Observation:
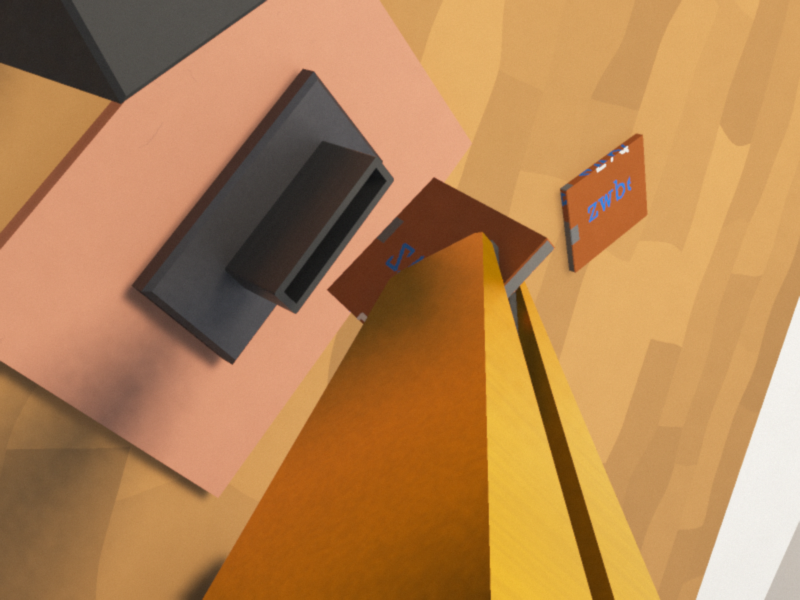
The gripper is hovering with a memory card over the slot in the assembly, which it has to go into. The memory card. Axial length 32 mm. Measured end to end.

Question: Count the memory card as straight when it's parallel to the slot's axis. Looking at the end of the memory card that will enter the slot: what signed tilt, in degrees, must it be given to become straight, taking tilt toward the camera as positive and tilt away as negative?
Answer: 16.5°
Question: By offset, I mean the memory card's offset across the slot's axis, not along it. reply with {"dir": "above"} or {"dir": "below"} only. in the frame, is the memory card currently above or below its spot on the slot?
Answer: {"dir": "above"}
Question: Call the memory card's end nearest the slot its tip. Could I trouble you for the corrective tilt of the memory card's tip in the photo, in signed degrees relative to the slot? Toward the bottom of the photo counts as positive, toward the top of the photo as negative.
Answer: +7.5°
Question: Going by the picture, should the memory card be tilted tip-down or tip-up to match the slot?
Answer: tip-down
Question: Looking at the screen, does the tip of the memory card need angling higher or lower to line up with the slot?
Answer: Lower
